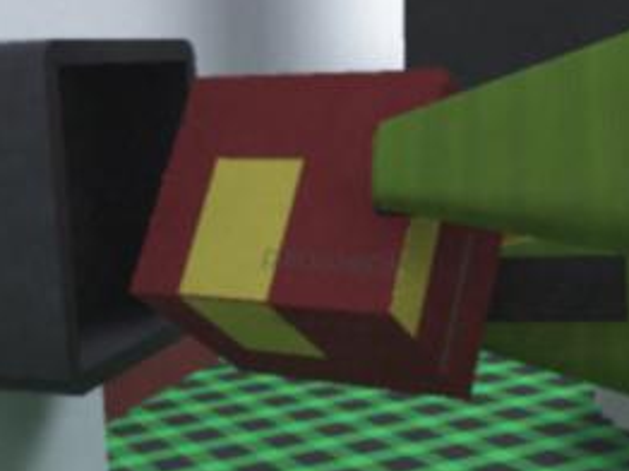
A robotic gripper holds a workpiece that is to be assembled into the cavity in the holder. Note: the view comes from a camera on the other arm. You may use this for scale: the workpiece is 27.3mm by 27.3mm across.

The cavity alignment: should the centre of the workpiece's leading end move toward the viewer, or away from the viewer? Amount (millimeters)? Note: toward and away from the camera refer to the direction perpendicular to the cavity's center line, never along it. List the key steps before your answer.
Leading end at (218,231), cavity at (139,202)
Gap along the axis ≈ 7.6 mm
Pushed straight in, it lands at (162,231)
Its miss has a component of 23.9 px away from the viewer
Scale that way ≈ 3.59 px/mm
Offset = 23.9 / 3.59 = 6.7 mm
=> 6.7 mm toward
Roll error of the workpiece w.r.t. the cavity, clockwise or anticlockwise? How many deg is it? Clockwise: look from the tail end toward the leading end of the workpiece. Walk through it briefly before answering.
Across its leading end, its midline runs from (189,335) to (246,134)
Matched to the cavity, that would run from (223,339) to (213,120)
So it's rolled about 34° clockwise
=> 34° clockwise
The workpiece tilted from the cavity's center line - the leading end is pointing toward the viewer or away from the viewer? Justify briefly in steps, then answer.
If it were straight, the workpiece would be seen about 67° from end-on
It's seen about 58° from end-on
Its tail end leans 67 - 58 = 9° toward the viewer, so its leading end points away from the viewer
=> Away
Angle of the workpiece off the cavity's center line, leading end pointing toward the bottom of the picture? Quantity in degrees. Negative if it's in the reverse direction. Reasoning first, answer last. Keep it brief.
Leading end at (218,231)
30 mm back along its center line: (451,243)
If it were straight, that would be at (463,233)
The difference has a component of 9.0 px toward the bottom of the picture
At about 9.0 px/mm, that's 9.0 / 9.0 = 1.0 mm
Its tail end leans asin(1.0 / 30) = 2° that way, so its leading end points toward the top of the picture
=> -2
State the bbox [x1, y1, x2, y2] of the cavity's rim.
[57, 59, 201, 373]
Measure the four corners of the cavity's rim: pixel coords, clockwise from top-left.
(57,64), (187,59), (201,307), (81,373)
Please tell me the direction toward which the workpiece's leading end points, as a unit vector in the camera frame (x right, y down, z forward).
[-0.85, -0.07, 0.52]
